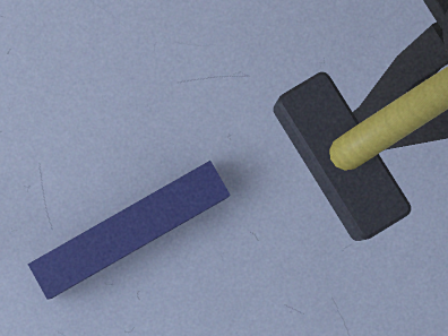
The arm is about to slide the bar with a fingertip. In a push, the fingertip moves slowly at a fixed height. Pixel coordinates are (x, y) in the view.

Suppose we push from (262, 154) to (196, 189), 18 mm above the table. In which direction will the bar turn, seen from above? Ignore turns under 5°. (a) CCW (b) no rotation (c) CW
b
